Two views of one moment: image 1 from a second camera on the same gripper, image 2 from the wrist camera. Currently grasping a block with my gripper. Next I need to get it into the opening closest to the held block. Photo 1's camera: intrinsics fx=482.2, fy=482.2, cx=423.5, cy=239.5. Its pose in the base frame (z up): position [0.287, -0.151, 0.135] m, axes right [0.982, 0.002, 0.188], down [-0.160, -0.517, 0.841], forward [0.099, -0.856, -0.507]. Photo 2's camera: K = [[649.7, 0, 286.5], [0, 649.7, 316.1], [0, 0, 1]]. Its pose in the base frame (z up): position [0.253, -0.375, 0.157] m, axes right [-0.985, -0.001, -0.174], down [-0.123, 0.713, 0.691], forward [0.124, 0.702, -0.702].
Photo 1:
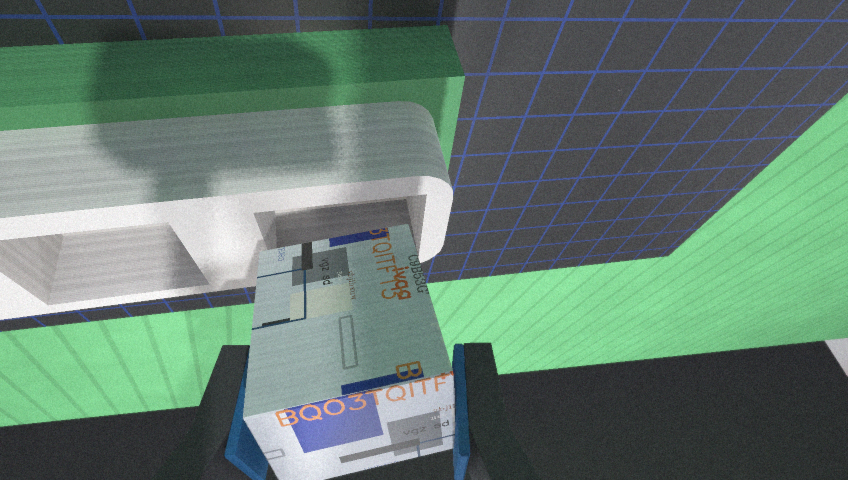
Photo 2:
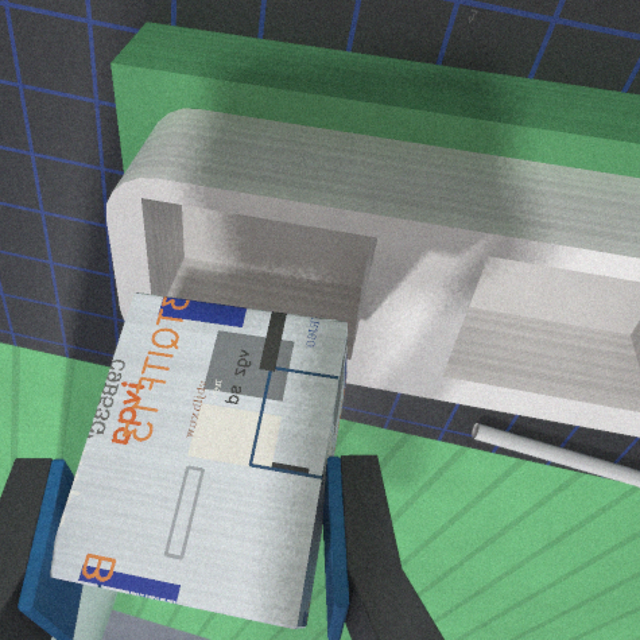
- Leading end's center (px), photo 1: (344, 275)
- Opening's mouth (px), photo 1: (346, 238)
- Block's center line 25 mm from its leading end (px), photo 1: (352, 340)
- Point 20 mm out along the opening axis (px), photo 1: (353, 295)
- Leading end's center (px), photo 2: (248, 337)
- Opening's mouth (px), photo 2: (254, 285)
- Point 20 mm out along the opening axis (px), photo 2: (233, 351)
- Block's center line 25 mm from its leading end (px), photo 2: (221, 456)
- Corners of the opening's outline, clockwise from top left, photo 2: (141, 198), (377, 237), (351, 359), (154, 324)
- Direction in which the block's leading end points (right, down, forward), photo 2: [0.19, -0.89, 0.41]
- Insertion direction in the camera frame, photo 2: [0.17, -0.69, 0.70]
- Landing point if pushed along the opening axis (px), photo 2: (262, 292)
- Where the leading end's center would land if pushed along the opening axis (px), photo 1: (340, 235)
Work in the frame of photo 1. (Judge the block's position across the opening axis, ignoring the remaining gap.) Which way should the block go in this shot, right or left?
It should go right.
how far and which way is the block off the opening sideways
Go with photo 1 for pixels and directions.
1.9 mm left
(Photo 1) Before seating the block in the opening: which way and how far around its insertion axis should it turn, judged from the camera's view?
clockwise 5°
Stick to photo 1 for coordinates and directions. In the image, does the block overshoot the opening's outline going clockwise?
No.
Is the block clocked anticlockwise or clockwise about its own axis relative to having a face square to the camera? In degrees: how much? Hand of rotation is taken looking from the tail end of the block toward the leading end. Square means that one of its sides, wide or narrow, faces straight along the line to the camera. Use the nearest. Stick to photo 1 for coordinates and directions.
6° anticlockwise
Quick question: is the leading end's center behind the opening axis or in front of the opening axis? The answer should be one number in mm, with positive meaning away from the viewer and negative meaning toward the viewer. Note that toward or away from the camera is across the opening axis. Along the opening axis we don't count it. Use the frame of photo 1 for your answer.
-1.7
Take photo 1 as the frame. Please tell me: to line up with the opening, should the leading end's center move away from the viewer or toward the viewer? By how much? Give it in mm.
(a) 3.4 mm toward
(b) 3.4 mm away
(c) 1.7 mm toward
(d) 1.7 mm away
d
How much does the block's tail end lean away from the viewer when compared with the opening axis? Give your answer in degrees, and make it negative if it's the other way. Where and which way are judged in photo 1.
-21
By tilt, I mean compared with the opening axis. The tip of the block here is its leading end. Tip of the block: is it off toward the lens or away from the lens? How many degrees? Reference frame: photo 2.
Toward the lens, 20°
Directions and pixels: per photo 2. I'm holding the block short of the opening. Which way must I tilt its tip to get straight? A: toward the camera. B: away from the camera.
B
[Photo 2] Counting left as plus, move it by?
2.2 mm
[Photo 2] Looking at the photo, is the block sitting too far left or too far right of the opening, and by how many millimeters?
Too far right, 2.2 mm
